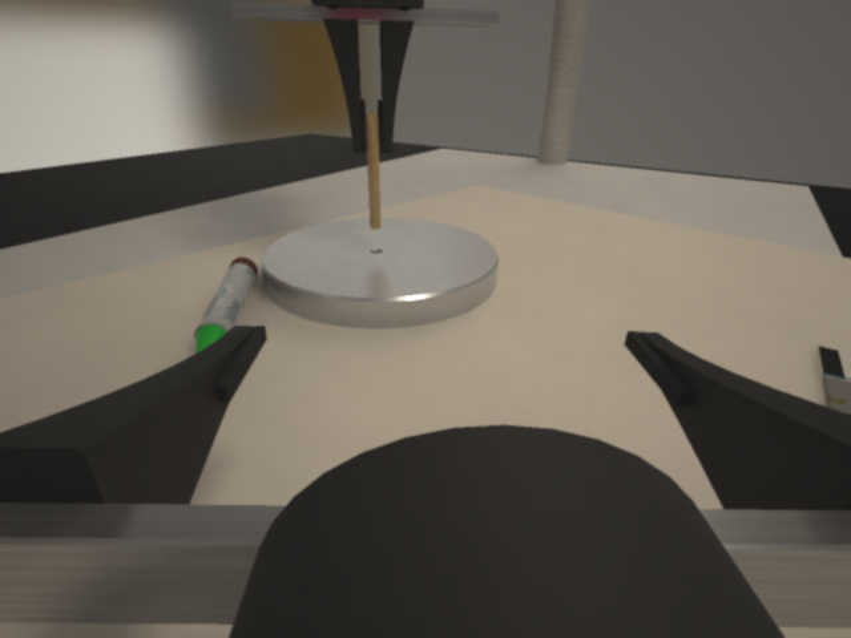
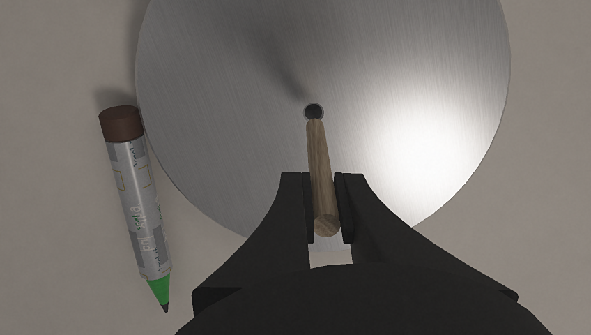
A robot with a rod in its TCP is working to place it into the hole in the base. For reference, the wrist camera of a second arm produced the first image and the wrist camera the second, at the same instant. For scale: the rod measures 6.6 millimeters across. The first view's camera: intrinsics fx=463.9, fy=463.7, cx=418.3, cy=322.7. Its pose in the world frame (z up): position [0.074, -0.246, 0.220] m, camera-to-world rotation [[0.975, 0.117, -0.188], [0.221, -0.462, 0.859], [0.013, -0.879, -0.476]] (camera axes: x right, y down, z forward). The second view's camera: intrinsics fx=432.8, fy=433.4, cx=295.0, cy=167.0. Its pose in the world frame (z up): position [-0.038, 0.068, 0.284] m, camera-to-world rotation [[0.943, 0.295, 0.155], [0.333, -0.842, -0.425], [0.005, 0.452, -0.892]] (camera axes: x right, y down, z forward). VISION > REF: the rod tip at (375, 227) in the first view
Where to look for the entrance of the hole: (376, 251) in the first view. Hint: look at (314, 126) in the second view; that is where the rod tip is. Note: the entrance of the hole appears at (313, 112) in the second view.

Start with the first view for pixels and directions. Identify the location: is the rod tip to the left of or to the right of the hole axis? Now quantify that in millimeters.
Left, 0.1 mm
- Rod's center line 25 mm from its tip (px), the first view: (374, 185)
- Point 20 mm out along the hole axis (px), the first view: (375, 219)
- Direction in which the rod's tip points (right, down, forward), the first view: [-0.01, 0.88, 0.48]
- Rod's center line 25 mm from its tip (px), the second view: (318, 156)
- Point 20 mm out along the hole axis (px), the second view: (315, 132)
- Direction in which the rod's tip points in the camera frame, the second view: [0.00, -0.45, 0.89]
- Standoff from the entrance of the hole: 14.9 mm
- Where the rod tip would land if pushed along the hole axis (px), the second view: (313, 112)
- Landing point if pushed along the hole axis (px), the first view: (376, 251)
